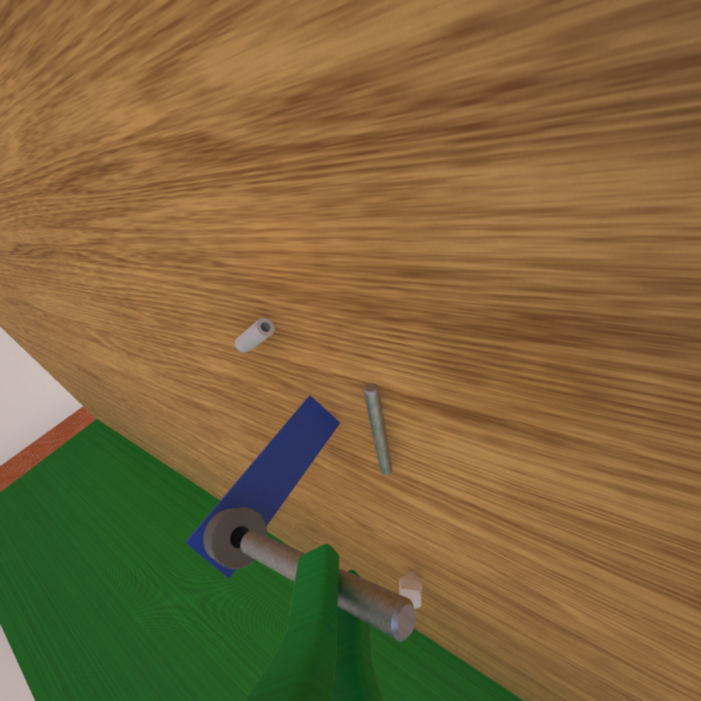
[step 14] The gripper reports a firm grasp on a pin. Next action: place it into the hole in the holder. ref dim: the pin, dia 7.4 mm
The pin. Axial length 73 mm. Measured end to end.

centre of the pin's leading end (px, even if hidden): (249, 541)
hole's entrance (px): (240, 537)
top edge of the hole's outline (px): (241, 525)
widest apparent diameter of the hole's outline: 23 px
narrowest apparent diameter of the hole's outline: 19 px
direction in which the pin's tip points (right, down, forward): [-0.66, 0.20, 0.73]
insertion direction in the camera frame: [-0.45, 0.40, 0.80]
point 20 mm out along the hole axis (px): (251, 539)
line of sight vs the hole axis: 11°
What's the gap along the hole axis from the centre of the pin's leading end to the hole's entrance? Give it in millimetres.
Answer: Hard to tell when looking along the axis: probably 0 to 17 mm. A look from the side would settle it.
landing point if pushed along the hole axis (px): (242, 539)
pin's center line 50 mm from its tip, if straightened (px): (293, 553)
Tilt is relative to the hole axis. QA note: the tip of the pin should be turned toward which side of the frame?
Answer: Right
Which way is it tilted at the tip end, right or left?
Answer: left
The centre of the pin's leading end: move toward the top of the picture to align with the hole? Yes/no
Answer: yes
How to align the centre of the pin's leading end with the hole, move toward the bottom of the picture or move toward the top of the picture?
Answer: up
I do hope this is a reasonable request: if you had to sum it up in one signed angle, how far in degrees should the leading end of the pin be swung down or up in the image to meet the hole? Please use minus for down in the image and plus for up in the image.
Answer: -9°
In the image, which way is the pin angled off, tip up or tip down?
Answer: Tip up
